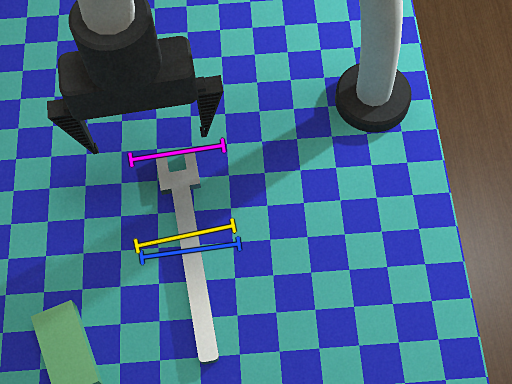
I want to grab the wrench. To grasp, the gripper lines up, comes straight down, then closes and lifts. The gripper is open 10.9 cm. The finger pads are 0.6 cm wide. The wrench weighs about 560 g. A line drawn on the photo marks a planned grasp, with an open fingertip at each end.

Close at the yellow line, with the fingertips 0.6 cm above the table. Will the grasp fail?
No

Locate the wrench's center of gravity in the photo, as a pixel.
(189, 241)
